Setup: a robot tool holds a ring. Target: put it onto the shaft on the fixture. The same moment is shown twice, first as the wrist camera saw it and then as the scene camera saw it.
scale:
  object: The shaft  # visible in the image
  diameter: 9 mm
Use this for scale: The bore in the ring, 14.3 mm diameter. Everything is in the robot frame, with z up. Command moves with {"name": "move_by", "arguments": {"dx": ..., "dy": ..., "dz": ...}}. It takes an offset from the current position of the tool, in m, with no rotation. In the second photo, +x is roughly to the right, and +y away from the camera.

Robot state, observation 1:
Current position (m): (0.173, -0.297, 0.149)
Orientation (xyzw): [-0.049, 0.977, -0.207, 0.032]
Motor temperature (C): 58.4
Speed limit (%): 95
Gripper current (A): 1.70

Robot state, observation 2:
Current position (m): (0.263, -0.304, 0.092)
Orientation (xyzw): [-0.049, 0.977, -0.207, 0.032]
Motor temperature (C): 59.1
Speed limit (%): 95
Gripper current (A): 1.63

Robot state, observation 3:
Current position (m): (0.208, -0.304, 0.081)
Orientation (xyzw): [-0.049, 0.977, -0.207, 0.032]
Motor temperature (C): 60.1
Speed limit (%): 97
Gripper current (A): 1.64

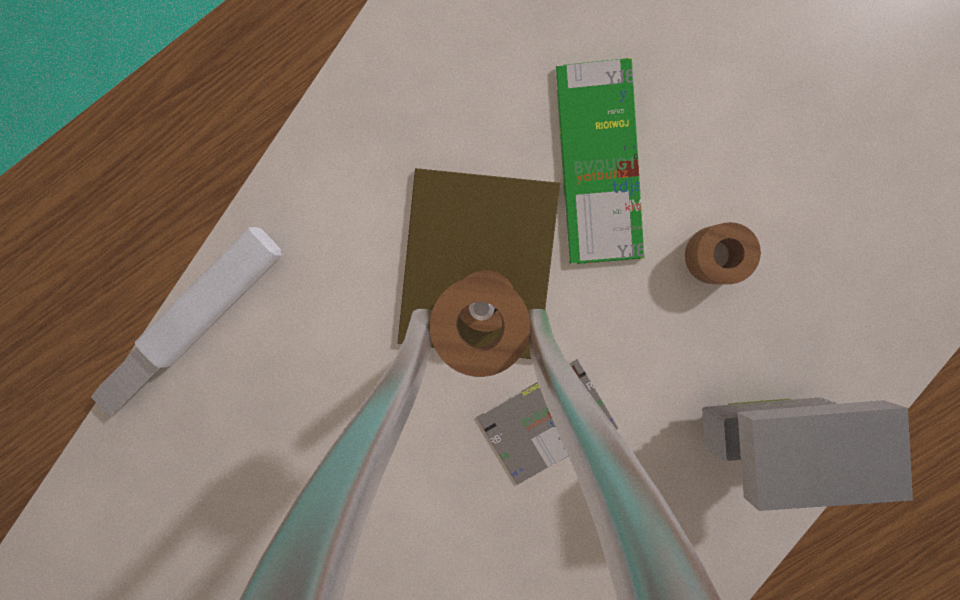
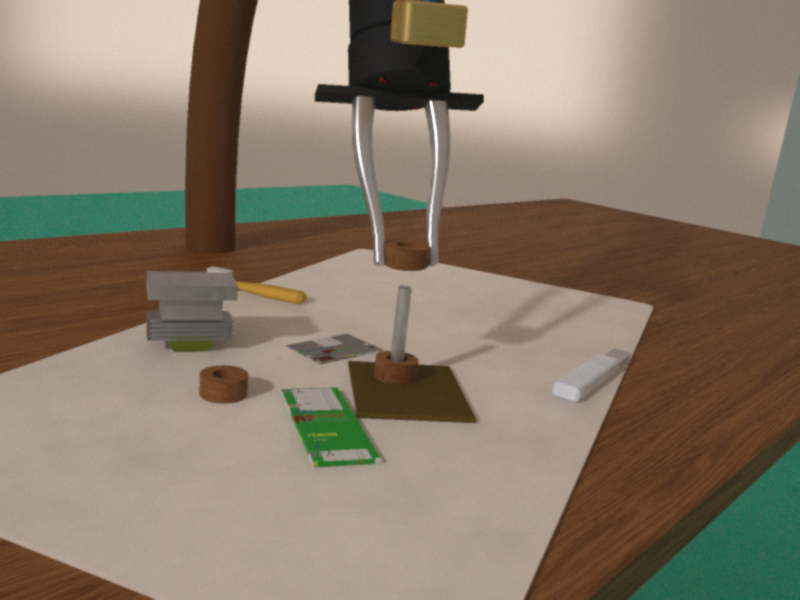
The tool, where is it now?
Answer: (0.208, -0.304, 0.081)
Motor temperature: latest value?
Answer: 60.1 C
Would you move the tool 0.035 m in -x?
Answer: {"name": "move_by", "arguments": {"dx": -0.035, "dy": 0.000, "dz": 0.000}}
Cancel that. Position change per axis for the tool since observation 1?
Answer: (0.035, -0.007, -0.068)
